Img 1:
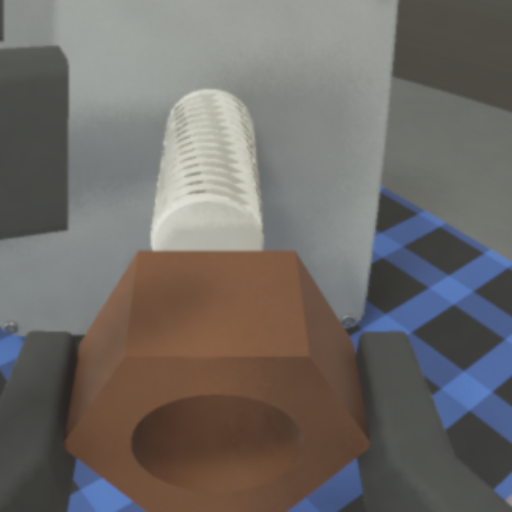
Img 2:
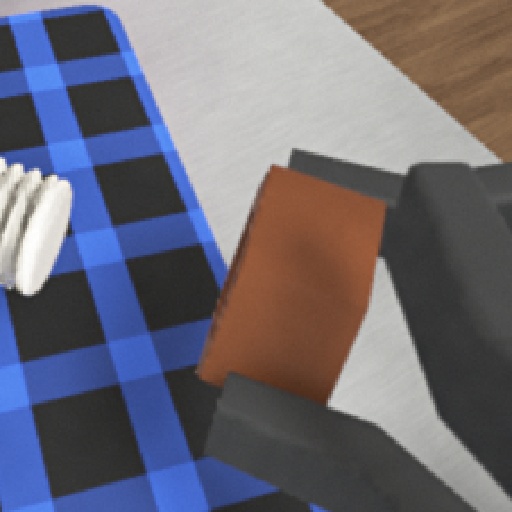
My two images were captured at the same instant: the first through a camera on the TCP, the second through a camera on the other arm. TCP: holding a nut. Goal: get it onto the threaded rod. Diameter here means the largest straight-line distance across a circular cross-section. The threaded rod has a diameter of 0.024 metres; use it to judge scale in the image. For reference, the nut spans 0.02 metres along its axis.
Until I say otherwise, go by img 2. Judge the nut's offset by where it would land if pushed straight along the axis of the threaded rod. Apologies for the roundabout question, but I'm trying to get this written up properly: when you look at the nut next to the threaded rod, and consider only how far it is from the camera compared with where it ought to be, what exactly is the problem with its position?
It's too close to the camera
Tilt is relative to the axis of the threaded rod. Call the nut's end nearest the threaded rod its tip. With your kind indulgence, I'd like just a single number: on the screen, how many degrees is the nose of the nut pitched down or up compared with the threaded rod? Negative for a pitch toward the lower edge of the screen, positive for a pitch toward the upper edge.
+2°
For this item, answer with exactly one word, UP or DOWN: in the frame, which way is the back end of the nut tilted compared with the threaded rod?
DOWN
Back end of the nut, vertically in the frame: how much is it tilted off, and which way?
2°, down
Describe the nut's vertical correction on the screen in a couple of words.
Move it down
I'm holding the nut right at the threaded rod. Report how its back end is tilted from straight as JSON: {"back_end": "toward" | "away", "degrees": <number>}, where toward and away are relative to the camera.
{"back_end": "away", "degrees": 3}
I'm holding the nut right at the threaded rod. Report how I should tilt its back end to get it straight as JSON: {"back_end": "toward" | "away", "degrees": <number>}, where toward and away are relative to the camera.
{"back_end": "toward", "degrees": 3}
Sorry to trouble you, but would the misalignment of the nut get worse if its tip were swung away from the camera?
No
